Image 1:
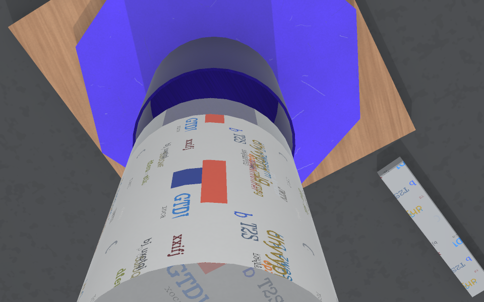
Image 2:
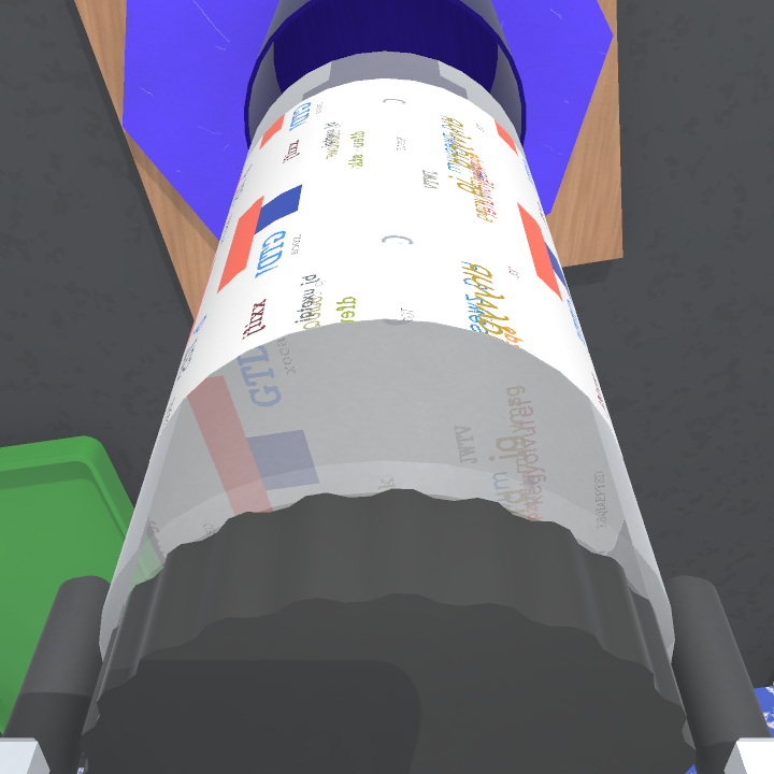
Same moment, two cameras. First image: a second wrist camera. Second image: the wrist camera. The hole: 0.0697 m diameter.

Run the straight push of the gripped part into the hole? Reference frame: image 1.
Yes. It's lined up and straight, so slide it straight in.
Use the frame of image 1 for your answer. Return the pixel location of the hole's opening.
(214, 147)
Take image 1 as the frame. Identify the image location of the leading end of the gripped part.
(211, 174)
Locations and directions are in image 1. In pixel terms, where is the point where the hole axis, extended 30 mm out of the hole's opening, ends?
(214, 177)
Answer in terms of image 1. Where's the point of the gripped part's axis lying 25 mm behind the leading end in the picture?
(211, 206)
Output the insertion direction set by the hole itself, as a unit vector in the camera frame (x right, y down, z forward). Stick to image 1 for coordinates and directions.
[-0.05, -0.40, 0.92]
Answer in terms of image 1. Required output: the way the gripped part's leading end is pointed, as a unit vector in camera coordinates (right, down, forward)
[-0.04, -0.40, 0.92]
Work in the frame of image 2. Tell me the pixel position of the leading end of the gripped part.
(386, 192)
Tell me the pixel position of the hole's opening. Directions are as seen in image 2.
(385, 131)
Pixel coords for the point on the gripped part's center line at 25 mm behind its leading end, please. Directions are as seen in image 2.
(386, 244)
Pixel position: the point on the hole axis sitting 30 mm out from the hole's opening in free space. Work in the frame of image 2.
(385, 179)
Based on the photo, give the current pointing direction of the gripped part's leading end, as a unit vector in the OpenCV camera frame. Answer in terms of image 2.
[0.00, -0.60, 0.80]
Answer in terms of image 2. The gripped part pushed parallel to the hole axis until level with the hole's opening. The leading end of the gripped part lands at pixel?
(386, 139)
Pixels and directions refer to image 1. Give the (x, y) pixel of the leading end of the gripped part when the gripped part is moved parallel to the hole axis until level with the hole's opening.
(212, 142)
